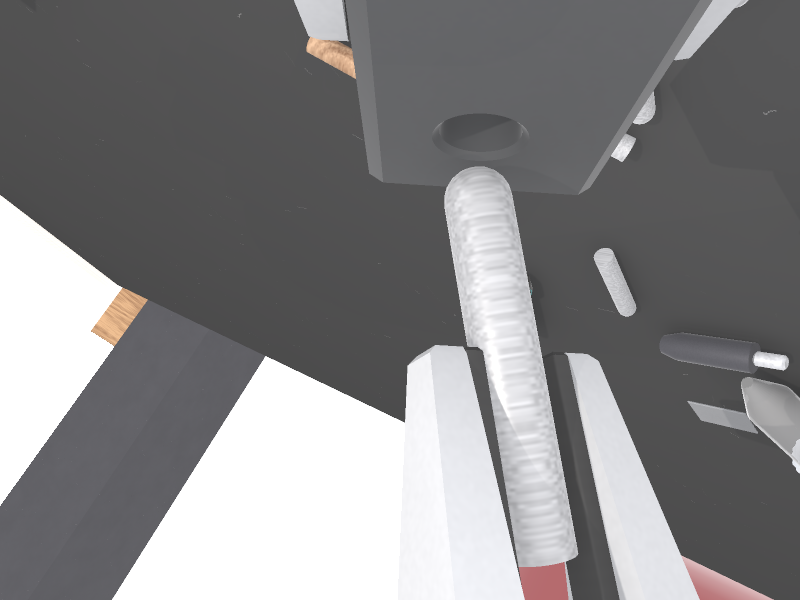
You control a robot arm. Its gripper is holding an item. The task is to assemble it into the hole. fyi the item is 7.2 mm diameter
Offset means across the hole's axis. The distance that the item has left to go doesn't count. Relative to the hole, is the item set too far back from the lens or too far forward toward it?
Too far back from the lens, 4 mm.
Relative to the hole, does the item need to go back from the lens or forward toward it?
Forward toward the lens, 4 mm.
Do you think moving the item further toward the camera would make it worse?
No
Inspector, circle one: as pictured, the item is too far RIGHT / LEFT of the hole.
Left
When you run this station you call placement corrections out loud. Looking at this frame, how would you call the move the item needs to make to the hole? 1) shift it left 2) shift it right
2
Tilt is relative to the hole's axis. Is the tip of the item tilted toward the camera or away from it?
toward
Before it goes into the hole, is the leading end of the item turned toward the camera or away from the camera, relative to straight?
toward
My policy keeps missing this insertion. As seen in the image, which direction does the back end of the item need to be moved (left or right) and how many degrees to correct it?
Left, 12 degrees
